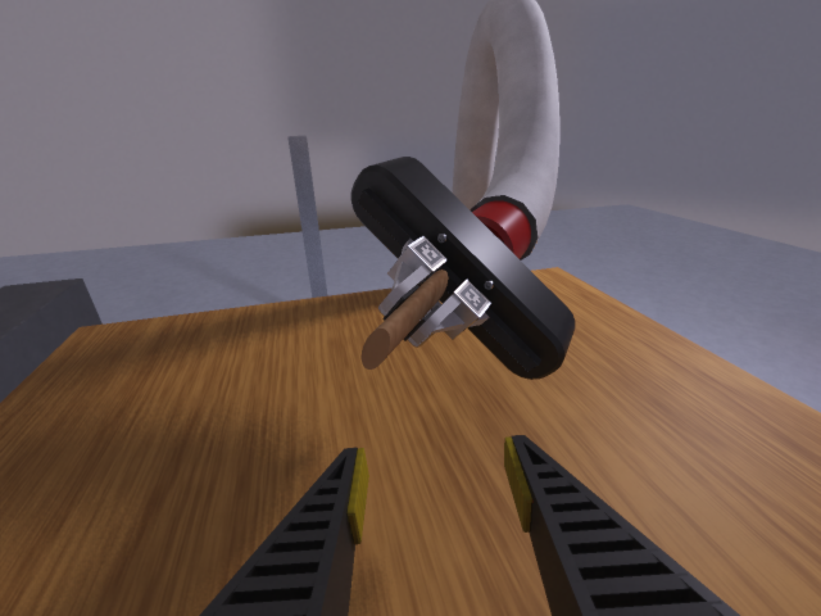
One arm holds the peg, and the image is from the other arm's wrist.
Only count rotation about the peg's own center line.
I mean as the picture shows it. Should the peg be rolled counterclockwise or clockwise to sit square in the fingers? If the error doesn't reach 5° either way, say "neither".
Clockwise
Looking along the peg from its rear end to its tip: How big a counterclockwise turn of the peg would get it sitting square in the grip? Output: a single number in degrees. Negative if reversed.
9
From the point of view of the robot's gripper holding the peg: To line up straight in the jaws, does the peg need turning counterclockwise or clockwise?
Counterclockwise
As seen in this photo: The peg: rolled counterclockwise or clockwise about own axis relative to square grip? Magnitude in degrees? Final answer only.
9° counterclockwise
